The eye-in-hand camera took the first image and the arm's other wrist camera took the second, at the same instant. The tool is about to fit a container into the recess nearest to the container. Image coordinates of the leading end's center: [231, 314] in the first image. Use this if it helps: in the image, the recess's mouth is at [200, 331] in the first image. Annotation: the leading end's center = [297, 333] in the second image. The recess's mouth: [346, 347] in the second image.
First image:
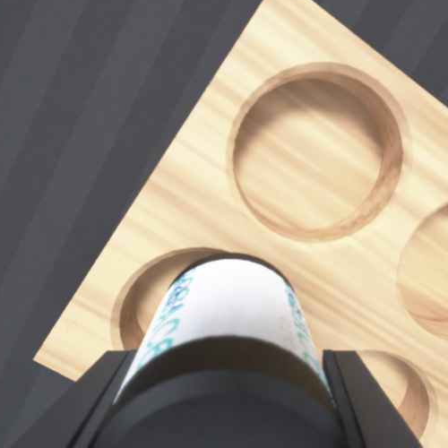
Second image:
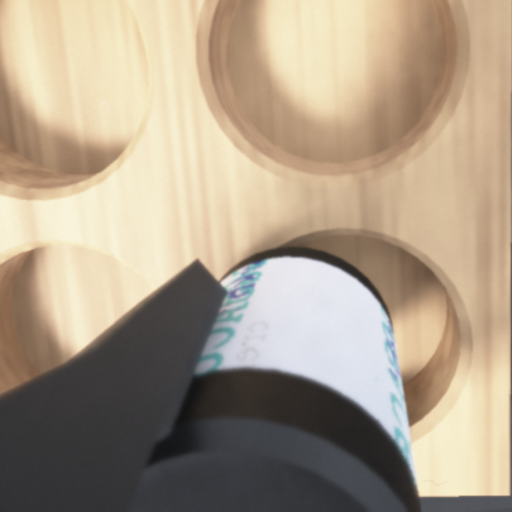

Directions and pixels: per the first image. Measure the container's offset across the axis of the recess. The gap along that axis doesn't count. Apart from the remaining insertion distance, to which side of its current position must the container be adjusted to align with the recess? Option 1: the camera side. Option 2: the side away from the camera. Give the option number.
2
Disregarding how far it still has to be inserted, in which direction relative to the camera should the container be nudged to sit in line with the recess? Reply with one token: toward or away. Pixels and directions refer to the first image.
away
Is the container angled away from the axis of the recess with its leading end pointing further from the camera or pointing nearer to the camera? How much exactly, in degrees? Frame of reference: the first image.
Further, 1°
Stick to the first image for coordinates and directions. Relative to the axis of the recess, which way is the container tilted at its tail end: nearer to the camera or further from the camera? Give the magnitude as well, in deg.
Nearer, 1°
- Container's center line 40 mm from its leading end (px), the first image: [225, 435]
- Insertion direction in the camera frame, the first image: [-0.06, -0.18, 0.98]
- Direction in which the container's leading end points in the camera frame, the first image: [-0.06, -0.16, 0.98]
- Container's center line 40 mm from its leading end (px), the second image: [259, 507]
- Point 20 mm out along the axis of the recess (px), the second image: [346, 414]
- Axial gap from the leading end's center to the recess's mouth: 1.4 mm
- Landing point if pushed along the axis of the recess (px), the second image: [298, 330]
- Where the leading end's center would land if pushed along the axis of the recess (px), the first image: [231, 312]
